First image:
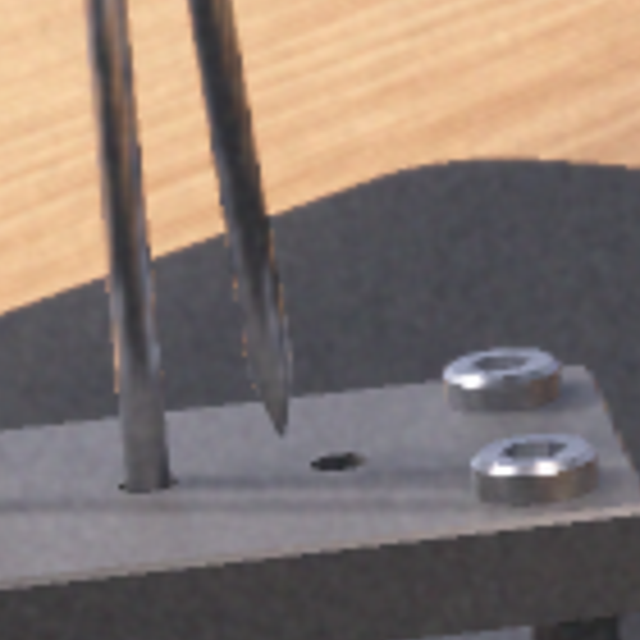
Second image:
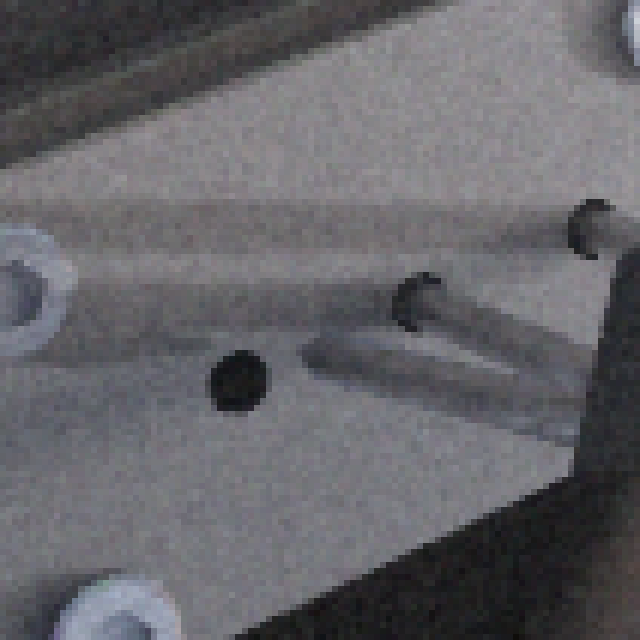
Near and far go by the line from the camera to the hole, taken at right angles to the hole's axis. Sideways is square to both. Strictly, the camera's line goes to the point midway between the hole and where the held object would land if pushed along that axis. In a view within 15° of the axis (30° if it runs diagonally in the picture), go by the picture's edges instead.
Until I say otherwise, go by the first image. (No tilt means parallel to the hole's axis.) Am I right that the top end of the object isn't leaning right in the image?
Yes
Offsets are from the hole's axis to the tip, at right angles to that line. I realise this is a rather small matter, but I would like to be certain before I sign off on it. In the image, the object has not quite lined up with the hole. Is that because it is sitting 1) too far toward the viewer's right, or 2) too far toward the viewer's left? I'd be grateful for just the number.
2
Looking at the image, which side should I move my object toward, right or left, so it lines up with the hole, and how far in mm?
Right, 3 mm
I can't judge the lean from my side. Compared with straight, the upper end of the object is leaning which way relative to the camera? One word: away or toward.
toward
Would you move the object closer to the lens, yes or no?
No
